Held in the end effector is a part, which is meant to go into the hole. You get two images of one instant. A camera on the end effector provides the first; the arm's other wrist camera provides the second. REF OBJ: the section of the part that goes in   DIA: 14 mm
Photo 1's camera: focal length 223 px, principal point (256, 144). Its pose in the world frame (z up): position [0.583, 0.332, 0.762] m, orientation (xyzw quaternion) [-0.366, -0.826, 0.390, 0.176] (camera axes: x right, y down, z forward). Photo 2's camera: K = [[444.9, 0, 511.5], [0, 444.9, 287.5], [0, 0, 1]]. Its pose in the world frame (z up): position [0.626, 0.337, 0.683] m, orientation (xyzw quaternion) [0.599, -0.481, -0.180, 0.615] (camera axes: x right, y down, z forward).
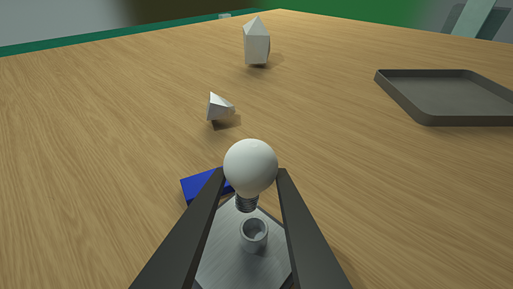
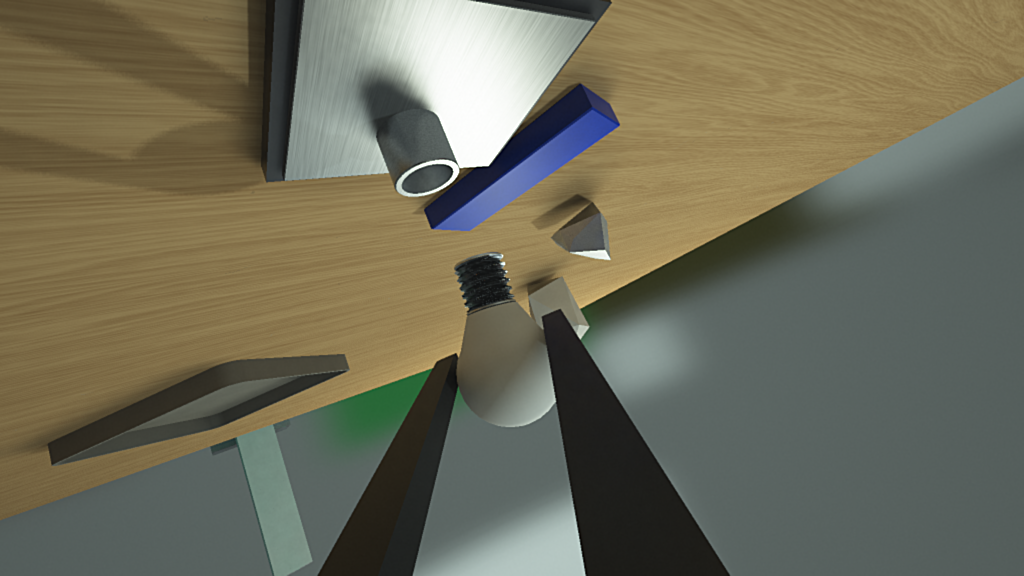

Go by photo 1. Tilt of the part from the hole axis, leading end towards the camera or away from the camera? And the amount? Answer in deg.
1° towards
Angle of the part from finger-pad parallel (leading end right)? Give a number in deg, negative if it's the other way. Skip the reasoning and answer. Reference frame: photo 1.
-6
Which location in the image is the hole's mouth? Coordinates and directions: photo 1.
(254, 227)
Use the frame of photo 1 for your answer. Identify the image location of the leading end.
(246, 203)
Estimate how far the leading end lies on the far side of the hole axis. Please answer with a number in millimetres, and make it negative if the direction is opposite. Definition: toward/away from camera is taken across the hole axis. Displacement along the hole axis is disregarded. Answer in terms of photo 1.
-0.8
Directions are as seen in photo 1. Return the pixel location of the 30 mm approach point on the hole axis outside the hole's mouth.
(253, 200)
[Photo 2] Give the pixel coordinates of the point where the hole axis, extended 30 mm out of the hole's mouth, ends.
(465, 274)
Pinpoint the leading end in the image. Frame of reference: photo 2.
(477, 260)
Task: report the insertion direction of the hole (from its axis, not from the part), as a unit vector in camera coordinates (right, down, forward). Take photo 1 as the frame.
[-0.01, 0.77, 0.63]
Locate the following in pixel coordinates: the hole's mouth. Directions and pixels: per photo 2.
(428, 179)
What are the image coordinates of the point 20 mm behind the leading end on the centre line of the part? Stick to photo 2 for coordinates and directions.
(498, 331)
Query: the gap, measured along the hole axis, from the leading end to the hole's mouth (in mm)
28.0
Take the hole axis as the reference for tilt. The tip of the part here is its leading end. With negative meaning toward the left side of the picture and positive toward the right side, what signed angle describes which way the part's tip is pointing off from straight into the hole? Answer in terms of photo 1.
-6°
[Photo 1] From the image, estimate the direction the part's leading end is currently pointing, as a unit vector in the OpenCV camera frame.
[-0.11, 0.79, 0.61]
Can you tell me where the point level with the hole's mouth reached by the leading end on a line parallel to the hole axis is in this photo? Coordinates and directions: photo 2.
(441, 170)
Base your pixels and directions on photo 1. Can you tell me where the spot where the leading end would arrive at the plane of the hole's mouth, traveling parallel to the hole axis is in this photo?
(247, 229)
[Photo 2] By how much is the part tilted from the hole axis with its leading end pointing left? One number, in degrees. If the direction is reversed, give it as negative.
-5
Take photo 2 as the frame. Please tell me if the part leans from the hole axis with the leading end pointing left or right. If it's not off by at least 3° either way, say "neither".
right
